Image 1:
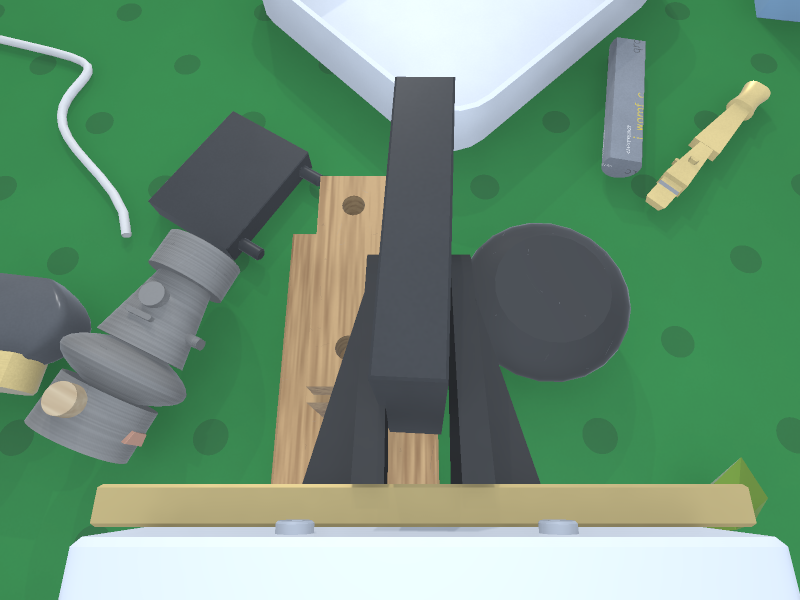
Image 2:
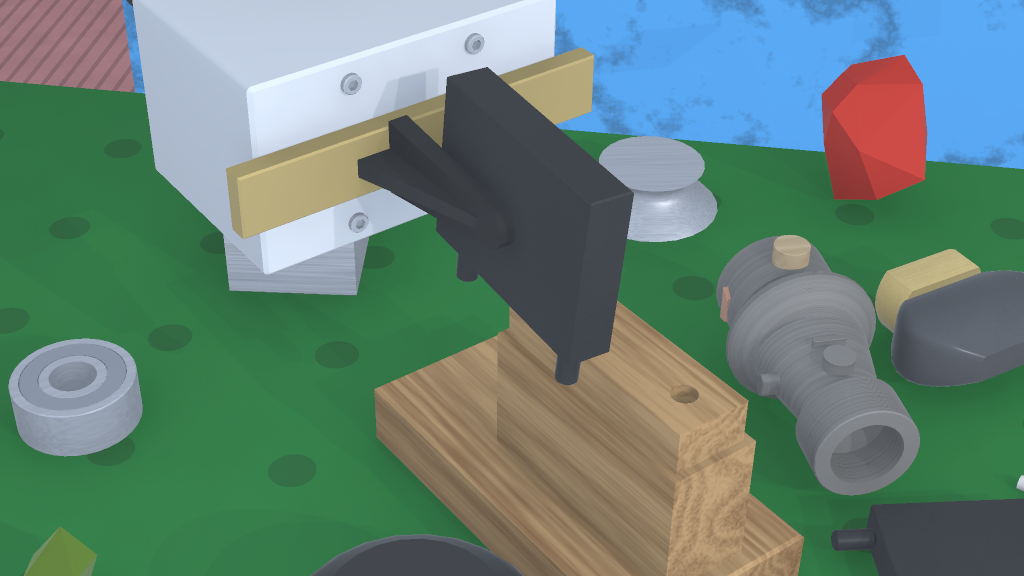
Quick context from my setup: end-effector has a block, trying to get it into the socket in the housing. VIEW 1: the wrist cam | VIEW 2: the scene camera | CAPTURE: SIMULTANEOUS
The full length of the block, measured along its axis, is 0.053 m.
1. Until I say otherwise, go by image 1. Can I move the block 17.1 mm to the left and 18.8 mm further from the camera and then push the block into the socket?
No. Tilt the block's rear end 2° to the right and 4° nearer to the camera, pivoting on its bottom. Roll it 3° anticlockwise, as seen from its rear end. Then make that move, and slide it straight in.

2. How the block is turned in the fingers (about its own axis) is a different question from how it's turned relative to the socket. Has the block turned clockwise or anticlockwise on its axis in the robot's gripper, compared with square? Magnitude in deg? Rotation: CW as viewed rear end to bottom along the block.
3° clockwise

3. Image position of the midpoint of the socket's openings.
[350, 272]

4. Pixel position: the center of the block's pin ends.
[421, 328]

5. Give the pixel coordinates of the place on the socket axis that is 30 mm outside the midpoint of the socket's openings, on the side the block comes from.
[337, 215]

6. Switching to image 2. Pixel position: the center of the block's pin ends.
[514, 326]

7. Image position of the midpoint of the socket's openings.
[624, 346]

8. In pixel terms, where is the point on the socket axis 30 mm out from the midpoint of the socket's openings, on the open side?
[631, 239]

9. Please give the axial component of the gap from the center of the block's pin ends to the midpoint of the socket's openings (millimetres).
3.7

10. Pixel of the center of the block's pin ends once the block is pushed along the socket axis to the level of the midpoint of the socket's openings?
[514, 338]

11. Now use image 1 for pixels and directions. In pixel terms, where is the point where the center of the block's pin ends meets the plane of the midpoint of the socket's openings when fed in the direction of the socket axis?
[421, 332]

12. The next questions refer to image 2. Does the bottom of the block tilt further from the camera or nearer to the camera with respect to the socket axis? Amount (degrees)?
1° further
